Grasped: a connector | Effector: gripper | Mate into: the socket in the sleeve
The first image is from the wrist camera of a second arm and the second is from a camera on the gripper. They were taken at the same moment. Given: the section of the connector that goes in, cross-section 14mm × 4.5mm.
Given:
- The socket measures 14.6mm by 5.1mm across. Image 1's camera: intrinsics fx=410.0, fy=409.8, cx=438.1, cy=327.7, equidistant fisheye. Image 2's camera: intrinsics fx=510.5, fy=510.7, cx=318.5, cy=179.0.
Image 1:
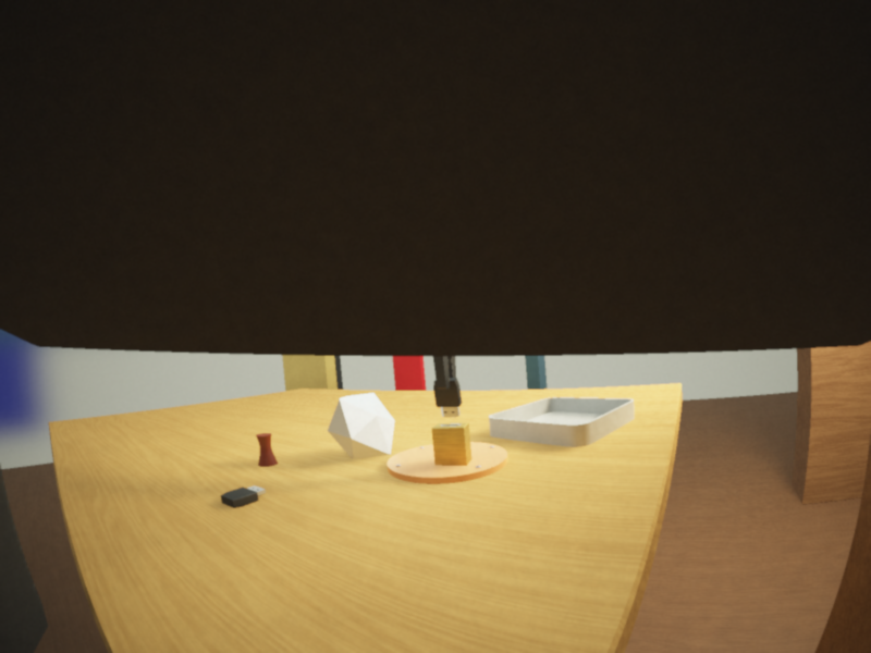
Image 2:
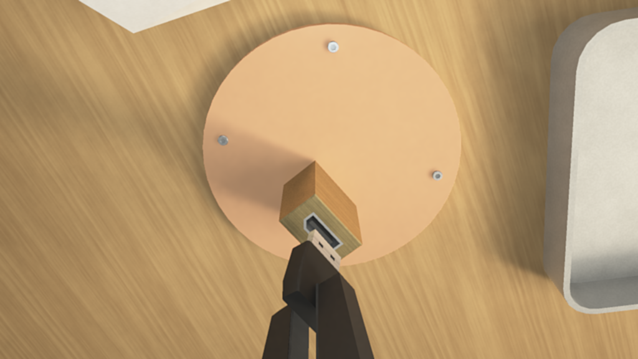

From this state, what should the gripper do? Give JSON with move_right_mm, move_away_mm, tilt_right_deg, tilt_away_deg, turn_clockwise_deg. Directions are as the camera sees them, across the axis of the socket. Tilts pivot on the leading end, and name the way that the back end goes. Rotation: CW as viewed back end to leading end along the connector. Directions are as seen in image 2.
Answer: {"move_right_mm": -0.6, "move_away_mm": -0.6, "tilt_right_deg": 9, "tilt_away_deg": -8, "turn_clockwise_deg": -2}
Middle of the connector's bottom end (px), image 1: (450, 416)
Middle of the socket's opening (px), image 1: (450, 425)
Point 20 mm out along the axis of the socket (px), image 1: (448, 399)
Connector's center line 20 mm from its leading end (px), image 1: (447, 392)
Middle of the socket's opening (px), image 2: (321, 233)
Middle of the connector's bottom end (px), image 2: (323, 245)
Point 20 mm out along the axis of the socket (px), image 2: (321, 265)
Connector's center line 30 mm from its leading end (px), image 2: (308, 312)
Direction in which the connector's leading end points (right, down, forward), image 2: [0.15, -0.52, 0.84]
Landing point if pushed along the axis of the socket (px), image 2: (322, 235)
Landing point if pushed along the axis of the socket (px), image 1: (451, 425)

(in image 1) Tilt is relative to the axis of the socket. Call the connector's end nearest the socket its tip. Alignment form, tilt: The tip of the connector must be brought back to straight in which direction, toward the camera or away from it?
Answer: The tip must be brought back 11° toward the camera.

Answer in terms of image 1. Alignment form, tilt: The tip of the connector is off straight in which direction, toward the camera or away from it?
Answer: The tip is off straight by 11° away from the camera.
